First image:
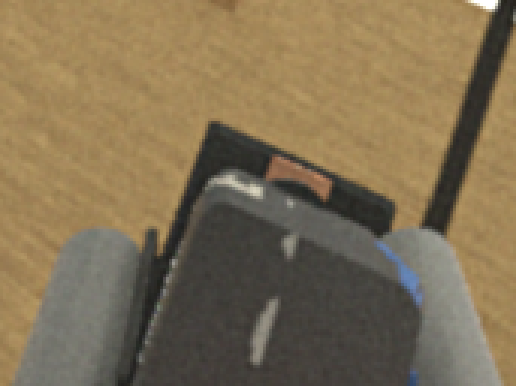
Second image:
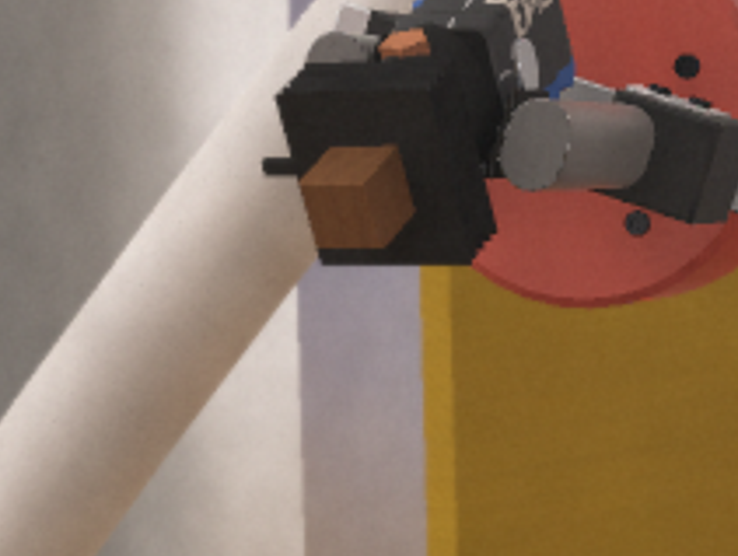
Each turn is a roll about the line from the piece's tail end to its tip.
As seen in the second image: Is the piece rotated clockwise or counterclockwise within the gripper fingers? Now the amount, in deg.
21 degrees counterclockwise
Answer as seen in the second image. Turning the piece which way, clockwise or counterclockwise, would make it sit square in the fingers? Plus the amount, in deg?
21 degrees clockwise
